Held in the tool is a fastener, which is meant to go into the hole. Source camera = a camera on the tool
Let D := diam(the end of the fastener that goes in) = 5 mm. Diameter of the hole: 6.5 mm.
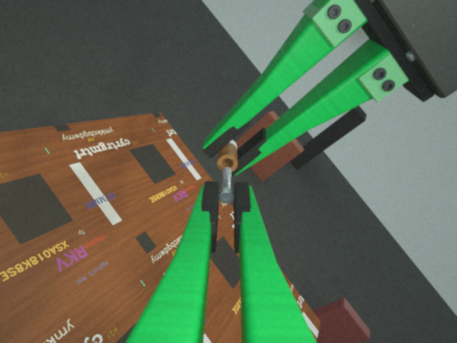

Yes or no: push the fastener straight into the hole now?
Yes. It's lined up and straight, so slide it straight in.
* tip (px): (227, 170)
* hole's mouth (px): (227, 163)
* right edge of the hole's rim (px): (232, 163)
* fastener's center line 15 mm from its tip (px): (226, 184)
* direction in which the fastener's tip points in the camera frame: [0.01, -0.51, 0.86]
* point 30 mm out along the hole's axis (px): (226, 192)
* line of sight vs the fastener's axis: 30°
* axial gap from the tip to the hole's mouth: 8 mm
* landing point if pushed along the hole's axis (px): (227, 163)
